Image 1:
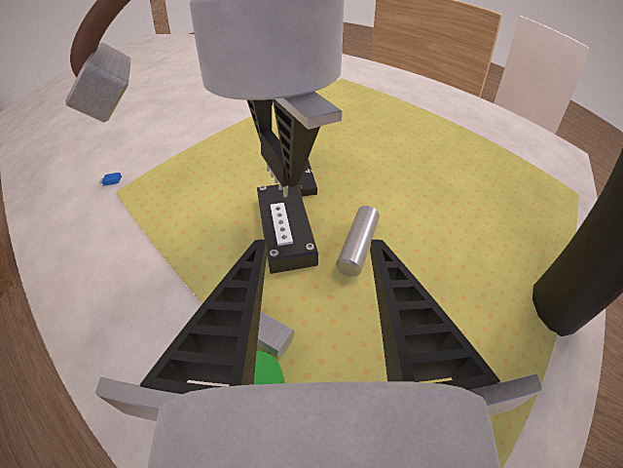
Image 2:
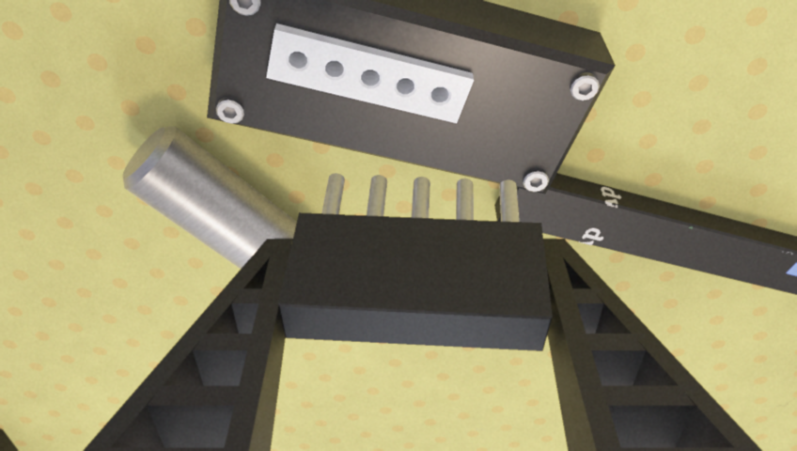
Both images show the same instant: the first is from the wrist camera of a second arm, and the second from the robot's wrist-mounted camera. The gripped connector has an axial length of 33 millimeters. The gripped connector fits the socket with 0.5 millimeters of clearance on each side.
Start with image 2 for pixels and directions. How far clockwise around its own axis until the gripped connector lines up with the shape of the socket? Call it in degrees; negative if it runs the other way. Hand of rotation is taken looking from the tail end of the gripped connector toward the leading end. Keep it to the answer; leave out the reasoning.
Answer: +16

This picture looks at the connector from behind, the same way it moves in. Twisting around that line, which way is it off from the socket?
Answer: Counterclockwise.

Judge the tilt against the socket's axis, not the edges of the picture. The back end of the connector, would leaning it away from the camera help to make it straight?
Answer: No

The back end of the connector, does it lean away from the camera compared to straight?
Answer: Yes

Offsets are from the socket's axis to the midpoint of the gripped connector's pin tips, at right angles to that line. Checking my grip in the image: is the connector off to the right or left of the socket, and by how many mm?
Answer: Right, 11 mm

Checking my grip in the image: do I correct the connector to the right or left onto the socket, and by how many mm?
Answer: Left, 11 mm

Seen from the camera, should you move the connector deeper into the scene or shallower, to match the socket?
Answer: Shallower

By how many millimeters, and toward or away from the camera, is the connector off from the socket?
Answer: 3 mm away from the camera.

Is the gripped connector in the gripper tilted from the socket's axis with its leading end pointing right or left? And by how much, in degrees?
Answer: Right, 3°

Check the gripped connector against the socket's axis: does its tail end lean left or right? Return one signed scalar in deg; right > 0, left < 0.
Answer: -3
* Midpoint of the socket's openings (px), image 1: (280, 221)
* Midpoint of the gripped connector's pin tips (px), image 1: (276, 182)
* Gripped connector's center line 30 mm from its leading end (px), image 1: (277, 149)
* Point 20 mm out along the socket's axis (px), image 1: (279, 203)
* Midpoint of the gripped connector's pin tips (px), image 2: (421, 182)
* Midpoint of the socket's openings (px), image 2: (370, 78)
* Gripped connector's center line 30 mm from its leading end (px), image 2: (414, 312)
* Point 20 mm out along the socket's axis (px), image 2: (366, 130)
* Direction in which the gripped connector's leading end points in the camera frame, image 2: [0.06, -0.72, 0.69]
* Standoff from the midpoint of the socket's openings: 32 mm
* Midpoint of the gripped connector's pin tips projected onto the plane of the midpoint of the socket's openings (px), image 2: (418, 91)
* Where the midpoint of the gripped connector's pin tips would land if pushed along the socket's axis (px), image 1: (279, 212)

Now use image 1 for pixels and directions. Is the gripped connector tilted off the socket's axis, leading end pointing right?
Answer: No

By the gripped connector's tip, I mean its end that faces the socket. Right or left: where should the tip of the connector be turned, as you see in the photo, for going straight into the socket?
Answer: right
